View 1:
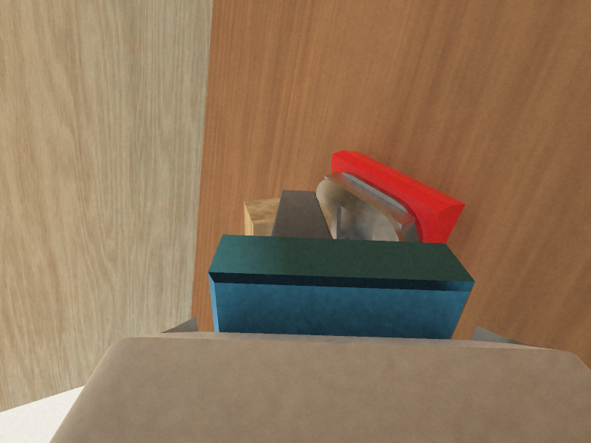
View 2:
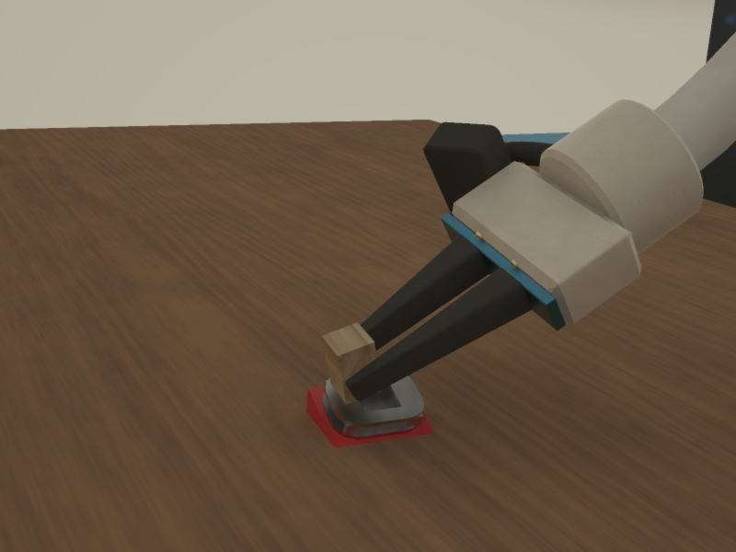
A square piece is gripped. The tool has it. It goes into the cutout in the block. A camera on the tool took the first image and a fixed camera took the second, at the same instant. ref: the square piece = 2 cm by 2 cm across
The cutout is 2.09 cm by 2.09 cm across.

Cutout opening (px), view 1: (352, 235)
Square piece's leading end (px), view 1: (320, 225)
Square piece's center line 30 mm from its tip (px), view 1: (250, 234)
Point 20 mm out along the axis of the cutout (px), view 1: (312, 255)
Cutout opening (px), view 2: (376, 395)
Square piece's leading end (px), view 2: (356, 386)
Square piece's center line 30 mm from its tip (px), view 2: (348, 340)
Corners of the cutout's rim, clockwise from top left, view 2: (350, 384), (387, 379), (402, 406), (364, 411)
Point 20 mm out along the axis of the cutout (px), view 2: (383, 366)
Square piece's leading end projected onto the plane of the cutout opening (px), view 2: (353, 397)
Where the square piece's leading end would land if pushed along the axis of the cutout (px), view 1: (333, 219)

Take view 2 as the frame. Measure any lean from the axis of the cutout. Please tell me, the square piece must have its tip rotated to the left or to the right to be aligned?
To the left.

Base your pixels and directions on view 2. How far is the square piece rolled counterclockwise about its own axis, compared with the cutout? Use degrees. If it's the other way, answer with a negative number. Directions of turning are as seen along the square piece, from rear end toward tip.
+5

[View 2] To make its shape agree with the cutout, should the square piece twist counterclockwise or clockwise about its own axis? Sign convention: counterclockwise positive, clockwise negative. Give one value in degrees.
-5

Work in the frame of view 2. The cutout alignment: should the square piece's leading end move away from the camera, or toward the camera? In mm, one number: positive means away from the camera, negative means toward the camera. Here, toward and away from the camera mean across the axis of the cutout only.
+5.5

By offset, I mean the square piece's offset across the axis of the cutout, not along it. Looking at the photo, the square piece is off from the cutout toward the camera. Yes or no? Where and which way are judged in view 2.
Yes
